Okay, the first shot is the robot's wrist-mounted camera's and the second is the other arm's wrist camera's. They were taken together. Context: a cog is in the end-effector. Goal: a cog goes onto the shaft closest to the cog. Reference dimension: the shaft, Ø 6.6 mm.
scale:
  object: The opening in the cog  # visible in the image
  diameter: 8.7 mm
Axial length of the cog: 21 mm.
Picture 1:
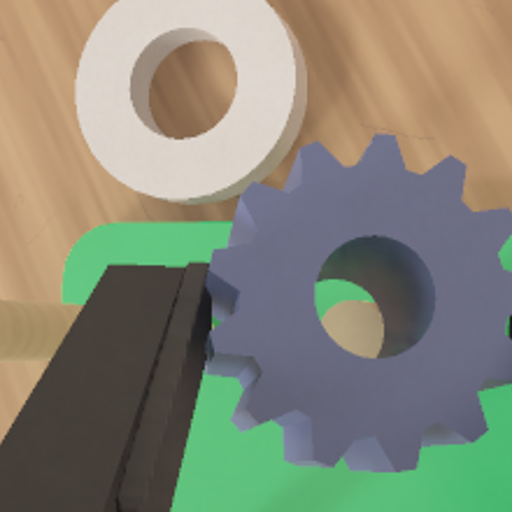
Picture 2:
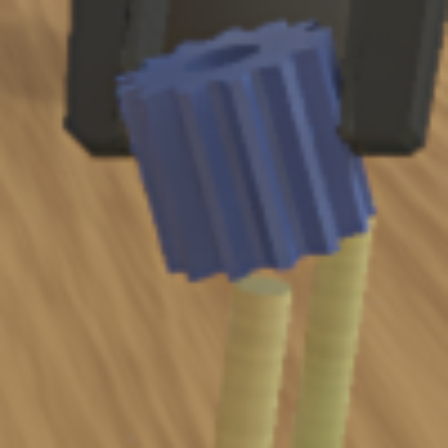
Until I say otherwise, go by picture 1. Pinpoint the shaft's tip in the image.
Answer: (352, 336)
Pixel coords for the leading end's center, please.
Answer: (335, 328)
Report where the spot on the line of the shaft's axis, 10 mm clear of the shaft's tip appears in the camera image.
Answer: (328, 335)
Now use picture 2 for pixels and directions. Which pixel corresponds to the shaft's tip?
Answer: (262, 285)
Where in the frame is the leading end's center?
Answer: (270, 239)
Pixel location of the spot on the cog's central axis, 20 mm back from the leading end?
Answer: (224, 70)
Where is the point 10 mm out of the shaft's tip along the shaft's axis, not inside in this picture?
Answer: (273, 200)
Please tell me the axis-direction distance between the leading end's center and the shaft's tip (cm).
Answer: 0.57 cm
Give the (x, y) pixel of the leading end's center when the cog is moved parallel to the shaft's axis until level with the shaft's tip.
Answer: (264, 287)
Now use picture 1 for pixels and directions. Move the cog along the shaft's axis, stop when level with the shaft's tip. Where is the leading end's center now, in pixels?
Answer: (348, 329)
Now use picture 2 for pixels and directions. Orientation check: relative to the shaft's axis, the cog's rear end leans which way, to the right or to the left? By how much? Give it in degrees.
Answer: left, 21°
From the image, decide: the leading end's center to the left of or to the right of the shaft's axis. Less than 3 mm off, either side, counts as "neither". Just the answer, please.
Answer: neither
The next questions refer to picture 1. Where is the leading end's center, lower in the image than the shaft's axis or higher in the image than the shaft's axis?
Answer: higher
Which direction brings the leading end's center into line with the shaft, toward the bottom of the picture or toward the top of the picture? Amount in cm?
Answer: down, 0.06 cm
